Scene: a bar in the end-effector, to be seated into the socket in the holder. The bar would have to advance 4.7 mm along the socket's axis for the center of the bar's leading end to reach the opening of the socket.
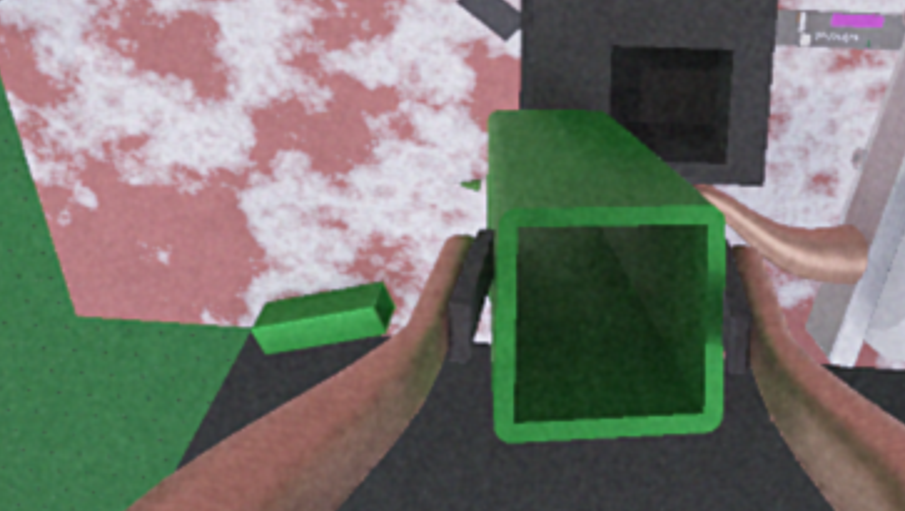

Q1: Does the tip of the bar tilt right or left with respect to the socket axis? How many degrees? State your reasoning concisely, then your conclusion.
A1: Tip at x=547, y=170
50 mm back along its center line: x=584, y=256
If it were straight, that would be at x=511, y=348
The difference has a component of 70.6 px right
At about 9.12 px/mm, that's 70.6 / 9.12 = 7.7 mm
Its tail end leans asin(7.7 / 50) = 9° that way, so its tip points left
Final answer: Left, 9°
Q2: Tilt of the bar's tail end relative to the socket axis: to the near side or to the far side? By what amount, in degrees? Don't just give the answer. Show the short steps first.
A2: If it were straight, the bar would be seen about 23° from end-on
It's seen about 12° from end-on
Its tail end leans 23 - 12 = 11° to the near side, so its tip points to the far side
Final answer: Near side, 11°
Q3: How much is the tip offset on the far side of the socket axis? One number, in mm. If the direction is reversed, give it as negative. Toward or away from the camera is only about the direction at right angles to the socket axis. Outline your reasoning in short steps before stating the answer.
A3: Tip at x=547, y=170, socket at x=669, y=105
Gap along the axis ≈ 4.7 mm
Pushed straight in, it lands at x=549, y=159
Its miss has a component of 57.3 px to the far side
Scale that way ≈ 5.57 px/mm
Offset = 57.3 / 5.57 = 10.3 mm
Final answer: 10.3
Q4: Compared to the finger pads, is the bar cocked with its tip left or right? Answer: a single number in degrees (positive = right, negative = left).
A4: -9
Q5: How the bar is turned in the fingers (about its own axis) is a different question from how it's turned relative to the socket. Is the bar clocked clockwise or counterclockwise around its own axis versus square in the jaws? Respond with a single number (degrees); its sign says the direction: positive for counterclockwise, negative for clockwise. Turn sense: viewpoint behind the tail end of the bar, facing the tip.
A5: 1
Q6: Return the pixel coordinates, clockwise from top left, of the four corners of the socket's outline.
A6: x=611, y=45, x=733, y=49, x=726, y=164, x=607, y=160
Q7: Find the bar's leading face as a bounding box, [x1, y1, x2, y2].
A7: [485, 110, 608, 231]
